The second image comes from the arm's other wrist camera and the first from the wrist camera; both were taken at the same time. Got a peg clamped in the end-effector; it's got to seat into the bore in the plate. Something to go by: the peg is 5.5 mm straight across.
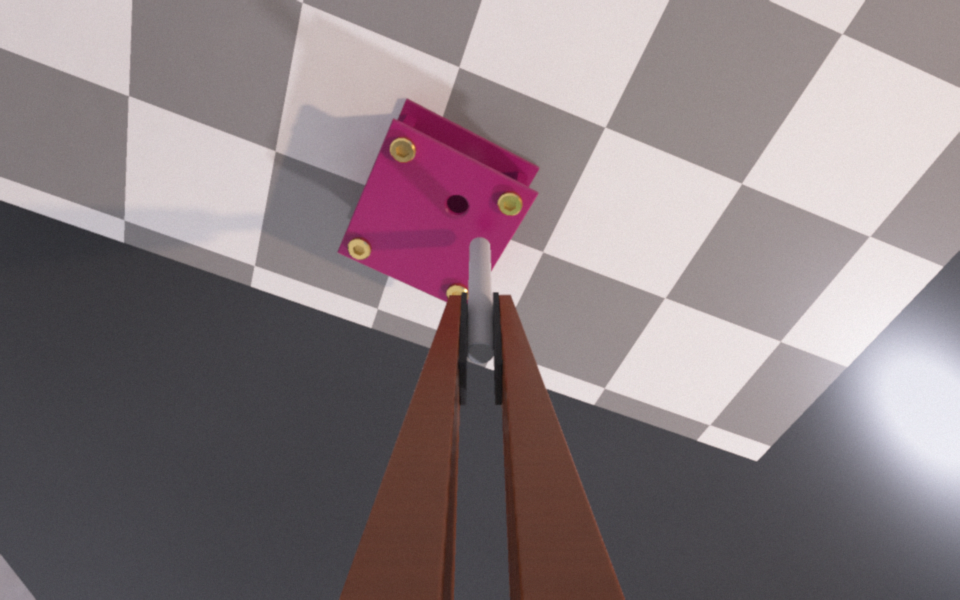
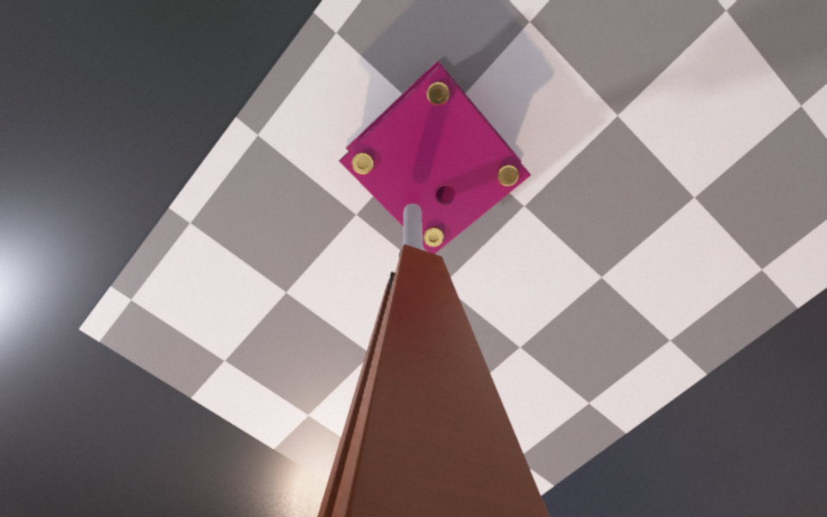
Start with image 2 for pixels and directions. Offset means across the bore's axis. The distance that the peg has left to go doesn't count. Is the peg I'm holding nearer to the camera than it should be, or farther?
It's farther than it should be.
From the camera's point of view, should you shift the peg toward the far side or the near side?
The near side
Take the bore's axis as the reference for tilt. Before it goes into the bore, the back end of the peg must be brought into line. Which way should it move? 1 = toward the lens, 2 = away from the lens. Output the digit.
1
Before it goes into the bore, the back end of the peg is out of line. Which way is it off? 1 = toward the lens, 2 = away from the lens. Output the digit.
2
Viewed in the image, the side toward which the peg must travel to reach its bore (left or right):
Right
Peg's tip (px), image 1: [479, 246]
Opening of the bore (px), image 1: [457, 205]
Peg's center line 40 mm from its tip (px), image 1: [480, 328]
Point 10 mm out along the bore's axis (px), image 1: [452, 222]
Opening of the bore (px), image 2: [445, 195]
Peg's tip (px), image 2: [412, 211]
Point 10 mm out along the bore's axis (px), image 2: [446, 205]
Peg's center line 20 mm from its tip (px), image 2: [412, 242]
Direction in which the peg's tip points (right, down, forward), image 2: [-0.02, -0.51, 0.86]
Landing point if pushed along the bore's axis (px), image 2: [412, 204]
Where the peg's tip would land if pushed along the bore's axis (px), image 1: [482, 234]
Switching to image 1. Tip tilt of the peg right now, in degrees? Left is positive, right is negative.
+5°
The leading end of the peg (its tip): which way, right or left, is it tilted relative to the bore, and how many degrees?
Left, 5°
